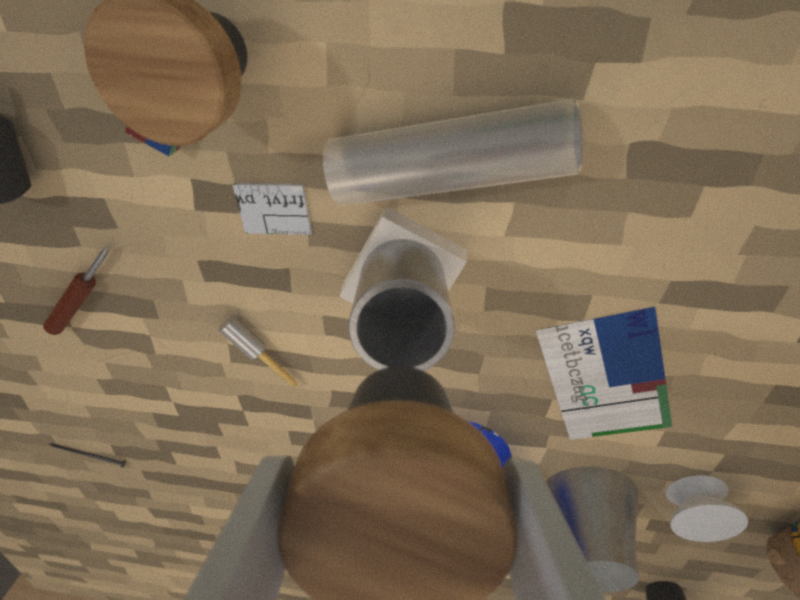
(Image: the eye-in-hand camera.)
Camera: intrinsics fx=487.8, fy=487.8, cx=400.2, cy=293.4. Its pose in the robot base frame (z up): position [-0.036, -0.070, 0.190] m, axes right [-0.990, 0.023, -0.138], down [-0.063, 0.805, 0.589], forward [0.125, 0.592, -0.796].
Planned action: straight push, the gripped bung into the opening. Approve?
Yes. It's lined up and straight, so guide it straight in.

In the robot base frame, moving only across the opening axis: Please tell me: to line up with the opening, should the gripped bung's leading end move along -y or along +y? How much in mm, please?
0.0 mm

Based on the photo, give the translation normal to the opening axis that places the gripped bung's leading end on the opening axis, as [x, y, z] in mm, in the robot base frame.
[0.0, 0.0, 0.0]

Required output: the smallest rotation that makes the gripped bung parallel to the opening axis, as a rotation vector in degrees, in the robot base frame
[0, 0, 0]
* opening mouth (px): (401, 329)
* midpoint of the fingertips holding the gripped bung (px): (398, 483)
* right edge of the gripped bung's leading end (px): (448, 408)
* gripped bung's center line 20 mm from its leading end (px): (399, 461)
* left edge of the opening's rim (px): (356, 328)
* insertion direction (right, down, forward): [0.01, -0.38, 0.92]
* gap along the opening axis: 45.5 mm
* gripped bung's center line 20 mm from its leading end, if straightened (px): (399, 461)
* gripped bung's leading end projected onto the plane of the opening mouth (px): (401, 329)
